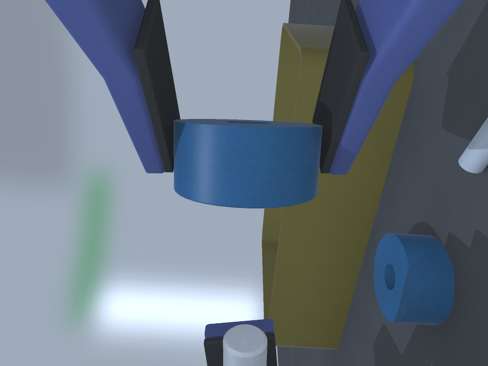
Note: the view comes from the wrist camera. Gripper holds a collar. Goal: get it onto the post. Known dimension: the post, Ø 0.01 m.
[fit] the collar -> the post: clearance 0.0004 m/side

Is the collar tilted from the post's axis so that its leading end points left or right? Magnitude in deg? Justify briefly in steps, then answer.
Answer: Leading end at (245, 189)
10 mm back along its center line: (247, 149)
If it were straight, that would be at (246, 150)
The difference has a component of 0.9 px right
At about 4.11 px/mm, that's 0.9 / 4.11 = 0.2 mm
Its rear end leans asin(0.2 / 10) = 1° that way, so its leading end points left
Final answer: left, 1 degree

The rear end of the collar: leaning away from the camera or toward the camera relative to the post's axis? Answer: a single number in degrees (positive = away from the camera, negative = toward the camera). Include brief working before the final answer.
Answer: Leading end at (245, 189)
10 mm back along its center line: (247, 149)
If it were straight, that would be at (246, 150)
The difference has a component of 1.2 px away from the camera
At about 0.99 px/mm, that's 1.2 / 0.99 = 1.2 mm
Its rear end leans asin(1.2 / 10) = 7° that way, so its leading end points toward the camera
Final answer: +7

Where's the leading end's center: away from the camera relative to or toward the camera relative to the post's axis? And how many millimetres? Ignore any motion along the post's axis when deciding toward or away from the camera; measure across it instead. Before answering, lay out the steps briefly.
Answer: Leading end at (245, 189), post at (245, 337)
Gap along the axis ≈ 28.3 mm
Pushed straight on, it lands at (244, 284)
Its miss has a component of 52.3 px away from the camera
Scale that way ≈ 2.62 px/mm
Offset = 52.3 / 2.62 = 20.0 mm
Final answer: away, 20.0 mm

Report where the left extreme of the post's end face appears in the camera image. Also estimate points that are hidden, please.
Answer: (226, 337)

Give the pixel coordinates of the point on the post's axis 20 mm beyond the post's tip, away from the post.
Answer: (246, 260)

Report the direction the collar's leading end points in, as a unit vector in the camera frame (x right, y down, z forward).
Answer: [-0.04, 0.98, 0.21]

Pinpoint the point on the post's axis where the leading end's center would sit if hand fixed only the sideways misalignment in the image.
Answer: (247, 223)
